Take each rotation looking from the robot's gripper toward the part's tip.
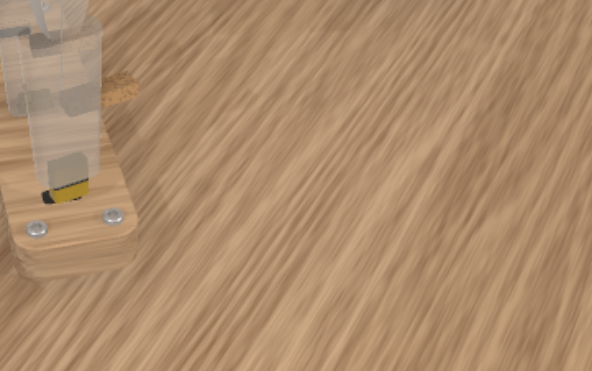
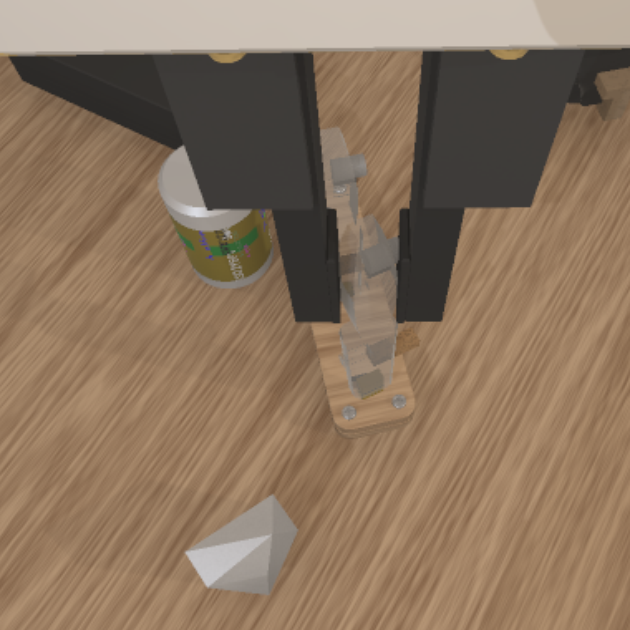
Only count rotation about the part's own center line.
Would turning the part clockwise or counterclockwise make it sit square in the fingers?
clockwise
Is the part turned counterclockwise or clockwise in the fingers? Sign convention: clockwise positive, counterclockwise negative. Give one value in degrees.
-27
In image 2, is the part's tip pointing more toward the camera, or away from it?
away
